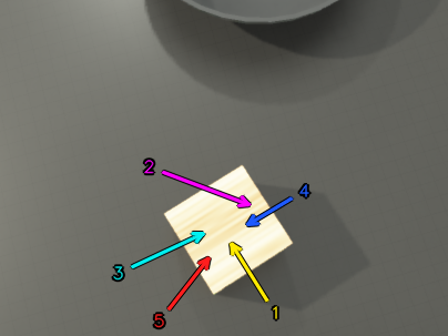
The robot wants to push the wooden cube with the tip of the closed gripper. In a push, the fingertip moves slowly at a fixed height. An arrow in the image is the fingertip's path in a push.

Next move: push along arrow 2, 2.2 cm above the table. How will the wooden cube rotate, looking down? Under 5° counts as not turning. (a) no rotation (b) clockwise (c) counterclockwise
b
